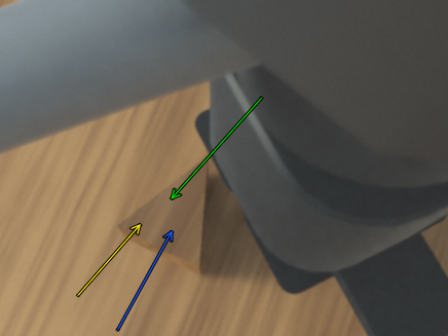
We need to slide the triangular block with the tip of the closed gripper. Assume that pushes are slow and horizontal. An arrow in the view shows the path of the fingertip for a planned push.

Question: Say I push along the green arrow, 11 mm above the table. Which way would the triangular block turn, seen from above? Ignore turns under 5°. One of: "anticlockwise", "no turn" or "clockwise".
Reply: anticlockwise
